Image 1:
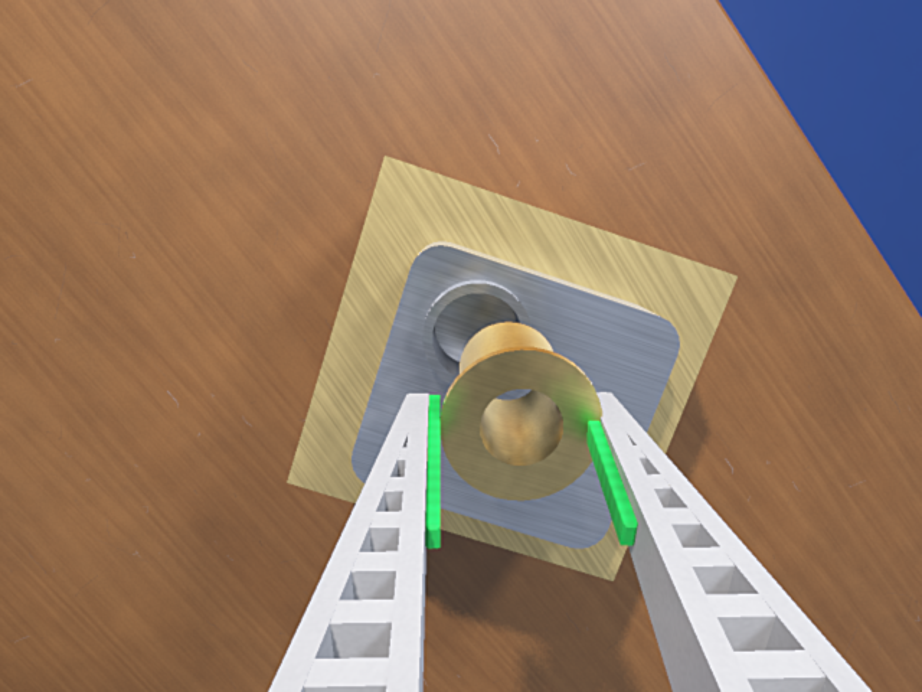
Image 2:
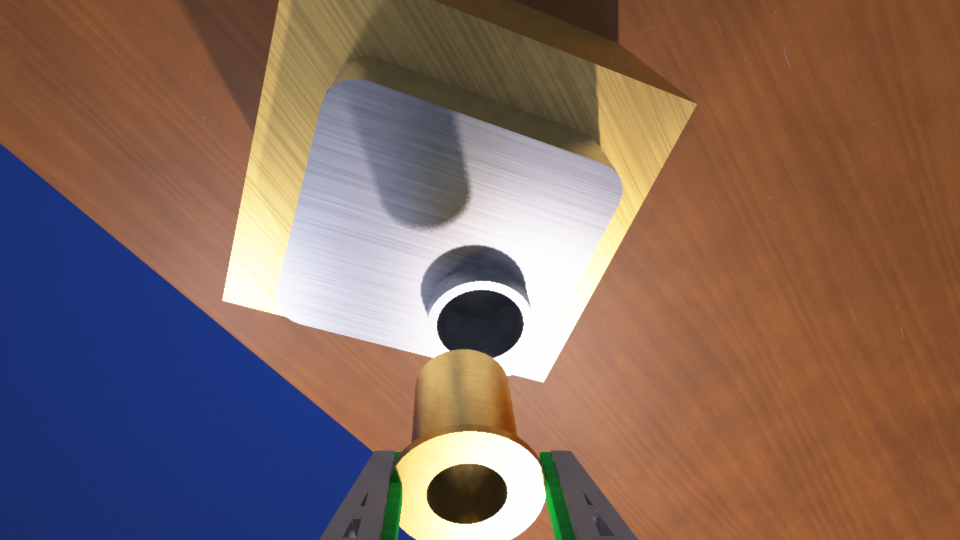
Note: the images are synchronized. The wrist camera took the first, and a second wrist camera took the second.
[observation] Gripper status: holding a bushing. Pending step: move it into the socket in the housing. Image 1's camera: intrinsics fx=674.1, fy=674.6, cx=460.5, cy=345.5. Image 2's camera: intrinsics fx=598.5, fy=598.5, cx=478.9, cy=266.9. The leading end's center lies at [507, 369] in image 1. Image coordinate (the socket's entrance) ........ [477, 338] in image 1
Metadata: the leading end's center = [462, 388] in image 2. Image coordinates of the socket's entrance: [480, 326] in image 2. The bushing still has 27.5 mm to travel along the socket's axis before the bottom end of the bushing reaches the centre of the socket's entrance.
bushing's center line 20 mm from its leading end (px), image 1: [515, 402]
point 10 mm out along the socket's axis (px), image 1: [479, 345]
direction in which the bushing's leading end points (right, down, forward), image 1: [-0.01, -0.30, 0.96]
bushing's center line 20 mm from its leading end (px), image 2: [465, 447]
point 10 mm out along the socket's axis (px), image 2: [482, 348]
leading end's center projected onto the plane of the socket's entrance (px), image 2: [459, 320]
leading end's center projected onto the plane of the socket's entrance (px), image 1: [499, 345]
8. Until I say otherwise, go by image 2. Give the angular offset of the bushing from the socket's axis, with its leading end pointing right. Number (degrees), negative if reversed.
0
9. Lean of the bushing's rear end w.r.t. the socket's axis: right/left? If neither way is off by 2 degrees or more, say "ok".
ok
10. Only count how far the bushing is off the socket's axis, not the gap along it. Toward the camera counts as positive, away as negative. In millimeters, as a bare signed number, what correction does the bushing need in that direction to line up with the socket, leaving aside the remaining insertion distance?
-2.5
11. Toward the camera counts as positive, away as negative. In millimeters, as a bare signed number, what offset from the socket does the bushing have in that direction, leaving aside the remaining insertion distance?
2.5
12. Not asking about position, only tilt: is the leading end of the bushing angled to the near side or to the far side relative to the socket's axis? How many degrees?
6 degrees to the far side
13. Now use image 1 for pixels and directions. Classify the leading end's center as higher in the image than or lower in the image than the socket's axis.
lower
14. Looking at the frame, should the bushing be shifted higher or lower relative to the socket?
Higher
